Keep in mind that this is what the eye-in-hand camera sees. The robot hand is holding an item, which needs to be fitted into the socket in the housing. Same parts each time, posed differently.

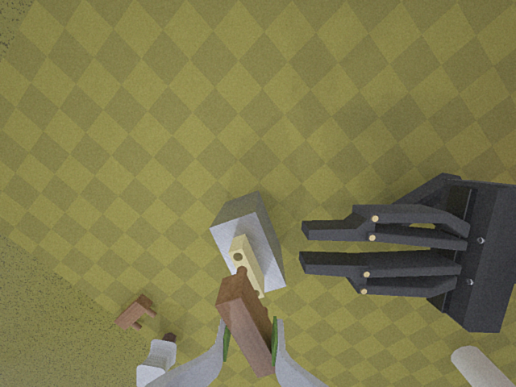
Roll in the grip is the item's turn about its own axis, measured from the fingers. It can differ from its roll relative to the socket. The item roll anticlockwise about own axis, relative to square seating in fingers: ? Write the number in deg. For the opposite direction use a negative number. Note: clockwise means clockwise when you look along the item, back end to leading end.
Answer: +27
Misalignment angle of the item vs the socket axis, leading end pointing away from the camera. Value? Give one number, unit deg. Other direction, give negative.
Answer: +1
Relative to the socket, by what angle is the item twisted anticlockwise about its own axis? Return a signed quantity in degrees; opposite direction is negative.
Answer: +2

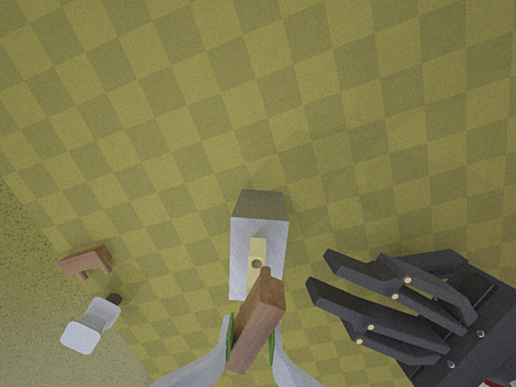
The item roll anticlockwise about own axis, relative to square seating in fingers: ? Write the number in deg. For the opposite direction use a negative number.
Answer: -20
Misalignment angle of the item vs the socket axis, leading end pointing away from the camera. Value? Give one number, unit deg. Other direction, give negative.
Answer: 0
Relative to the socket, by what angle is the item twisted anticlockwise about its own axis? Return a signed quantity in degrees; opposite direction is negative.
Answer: -20

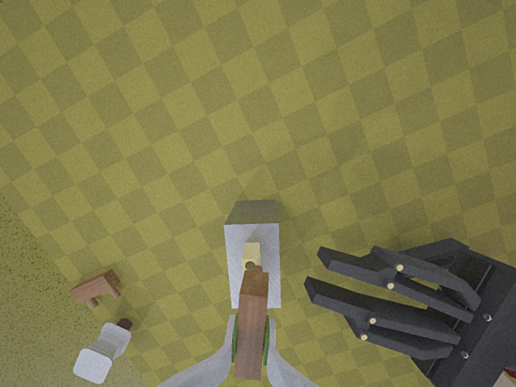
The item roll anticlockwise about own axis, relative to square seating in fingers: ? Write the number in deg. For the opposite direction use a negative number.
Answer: 0
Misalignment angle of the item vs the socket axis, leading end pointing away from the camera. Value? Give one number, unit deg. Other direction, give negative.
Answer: +1
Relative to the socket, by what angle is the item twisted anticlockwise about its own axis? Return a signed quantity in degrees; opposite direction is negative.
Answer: -7

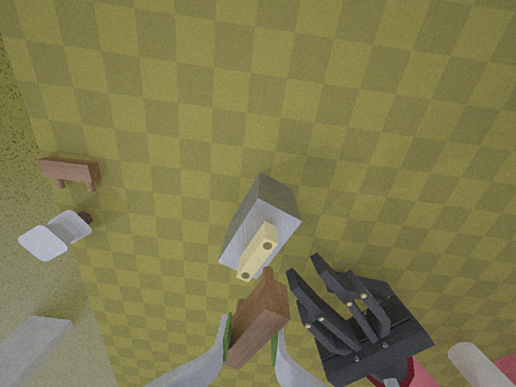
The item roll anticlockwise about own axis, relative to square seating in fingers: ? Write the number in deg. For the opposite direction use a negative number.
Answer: -26
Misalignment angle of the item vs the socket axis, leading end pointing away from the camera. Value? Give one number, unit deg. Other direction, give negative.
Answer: 0
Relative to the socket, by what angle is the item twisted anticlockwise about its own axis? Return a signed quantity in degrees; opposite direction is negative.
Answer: 0

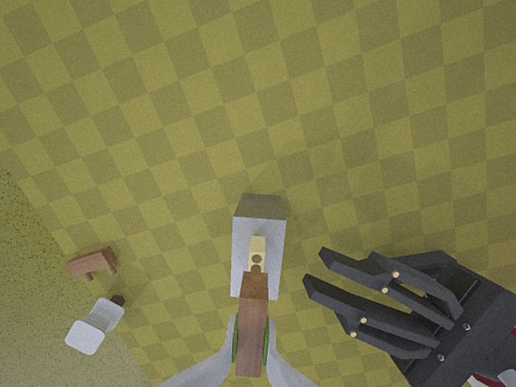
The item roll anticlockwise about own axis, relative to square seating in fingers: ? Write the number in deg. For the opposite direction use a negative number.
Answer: 0
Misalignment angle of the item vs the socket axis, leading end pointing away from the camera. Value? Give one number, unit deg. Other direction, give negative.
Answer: 0
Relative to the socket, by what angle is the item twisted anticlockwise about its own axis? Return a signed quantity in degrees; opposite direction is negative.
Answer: 0

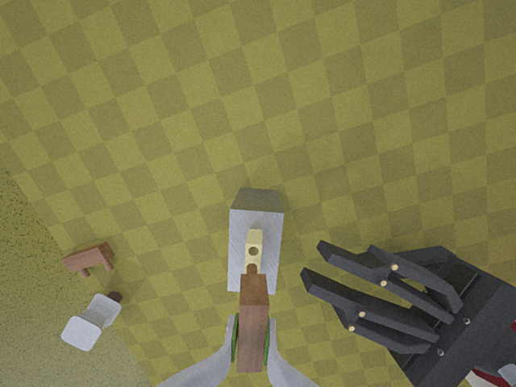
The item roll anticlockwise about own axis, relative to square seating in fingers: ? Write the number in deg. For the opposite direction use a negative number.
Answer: 0
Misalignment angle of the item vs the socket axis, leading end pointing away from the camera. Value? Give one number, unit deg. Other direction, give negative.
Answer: -5
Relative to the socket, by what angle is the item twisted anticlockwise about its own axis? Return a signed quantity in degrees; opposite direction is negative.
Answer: 0

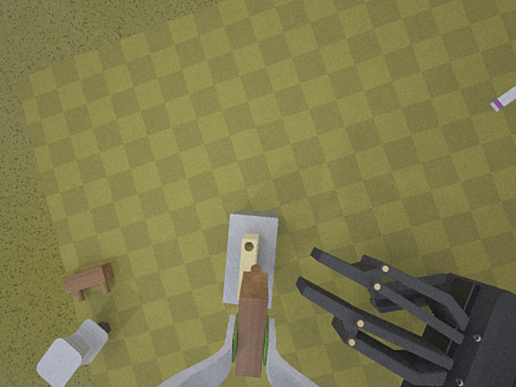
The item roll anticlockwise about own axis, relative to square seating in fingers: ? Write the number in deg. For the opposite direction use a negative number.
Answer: 0
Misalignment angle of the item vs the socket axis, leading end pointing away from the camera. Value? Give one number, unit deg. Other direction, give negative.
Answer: -17
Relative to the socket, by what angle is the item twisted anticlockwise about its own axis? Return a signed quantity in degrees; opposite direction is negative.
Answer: 0

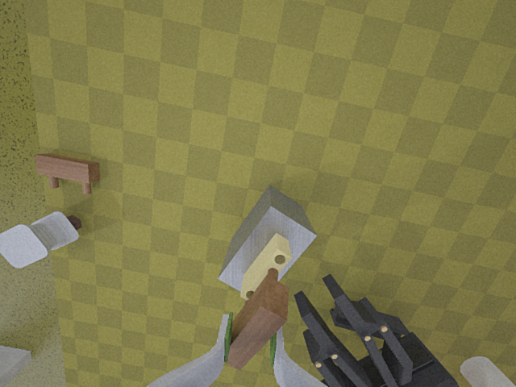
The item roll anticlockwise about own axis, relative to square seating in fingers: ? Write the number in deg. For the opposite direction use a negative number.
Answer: -23
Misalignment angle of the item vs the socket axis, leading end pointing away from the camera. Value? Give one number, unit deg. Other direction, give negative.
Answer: -5
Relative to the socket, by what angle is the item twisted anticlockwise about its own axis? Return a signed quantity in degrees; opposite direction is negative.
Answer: +6
